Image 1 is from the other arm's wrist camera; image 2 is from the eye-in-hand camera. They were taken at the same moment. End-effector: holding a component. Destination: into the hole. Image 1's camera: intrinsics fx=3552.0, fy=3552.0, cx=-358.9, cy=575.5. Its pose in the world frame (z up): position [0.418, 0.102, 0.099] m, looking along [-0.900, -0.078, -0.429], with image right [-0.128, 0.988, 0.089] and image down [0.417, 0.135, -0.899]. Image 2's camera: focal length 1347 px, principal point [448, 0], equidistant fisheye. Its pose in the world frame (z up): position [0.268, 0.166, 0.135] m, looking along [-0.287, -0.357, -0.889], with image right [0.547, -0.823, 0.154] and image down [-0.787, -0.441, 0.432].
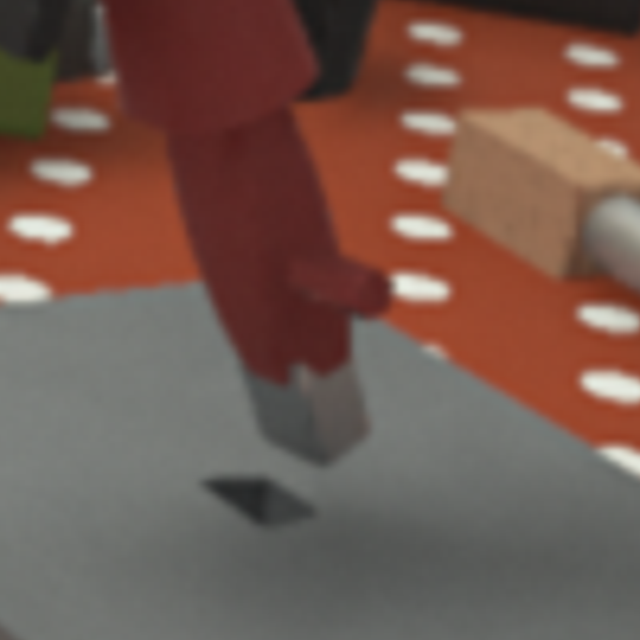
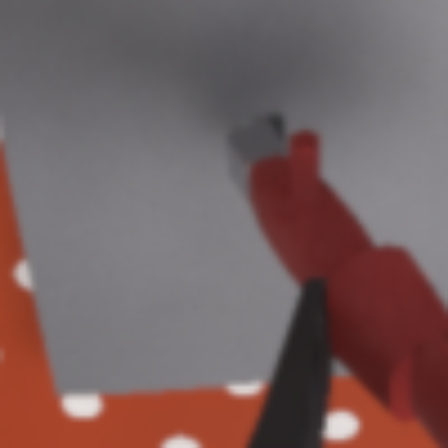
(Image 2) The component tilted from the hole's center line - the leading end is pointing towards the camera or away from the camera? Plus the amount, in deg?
towards, 7°

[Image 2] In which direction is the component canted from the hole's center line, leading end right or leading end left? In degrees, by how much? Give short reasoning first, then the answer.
Leading end at [246, 150]
30 mm back along its center line: [391, 330]
If it were straight, that would be at [256, 330]
The difference has a component of 136.2 px right
At about 11.14 px/mm, that's 136.2 / 11.14 = 12.2 mm
Its tail end leans asin(12.2 / 30) = 24° that way, so its leading end points left
Final answer: left, 24°

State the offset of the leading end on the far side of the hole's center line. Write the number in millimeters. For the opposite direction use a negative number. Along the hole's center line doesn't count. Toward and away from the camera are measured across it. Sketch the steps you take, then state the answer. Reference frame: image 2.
Image 2: leading end at [246, 150], hole at [261, 144]
Image 1: leading end at [320, 437], hole at [262, 499]
Let g be the gap along the axis, d the offset away from image 2's camera, and s the offset to the right in image 2
s ≈ -1.6 mm
In image 2 it looks 0.5 mm out along the axis: 0.53 g + 0.85 d + 0.01 s = 0.5
In image 1 it looks 4.6 mm out along the axis: 0.92 g + 0.31 d - 0.24 s = 4.6
Solving: g = 5.5 mm, d = -2.8 mm
Final answer: -2.8

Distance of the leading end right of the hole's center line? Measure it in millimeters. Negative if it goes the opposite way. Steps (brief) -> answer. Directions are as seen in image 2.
Leading end at [246, 150], hole at [261, 144]
Gap along the axis ≈ 5.5 mm
Pushed straight in, it lands at [245, 123]
Its miss has a component of 14.4 px left
Scale that way ≈ 9.02 px/mm
Offset = 14.4 / 9.02 = 1.6 mm
Final answer: -1.6

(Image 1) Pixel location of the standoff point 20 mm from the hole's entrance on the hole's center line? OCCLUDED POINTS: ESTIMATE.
[314, 211]

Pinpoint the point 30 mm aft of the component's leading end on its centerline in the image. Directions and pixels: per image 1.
[198, 21]

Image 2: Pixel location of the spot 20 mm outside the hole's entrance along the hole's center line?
[268, 251]

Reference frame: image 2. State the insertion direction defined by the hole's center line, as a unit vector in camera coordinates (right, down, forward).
[-0.15, -0.43, 0.89]

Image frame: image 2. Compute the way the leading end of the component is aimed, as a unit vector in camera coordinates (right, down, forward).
[-0.54, -0.48, 0.69]

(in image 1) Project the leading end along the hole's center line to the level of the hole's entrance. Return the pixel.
[306, 514]

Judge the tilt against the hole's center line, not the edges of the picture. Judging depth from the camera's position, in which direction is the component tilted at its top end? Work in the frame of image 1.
Toward the camera's position

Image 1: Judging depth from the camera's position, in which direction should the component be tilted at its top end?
Away from the camera's position
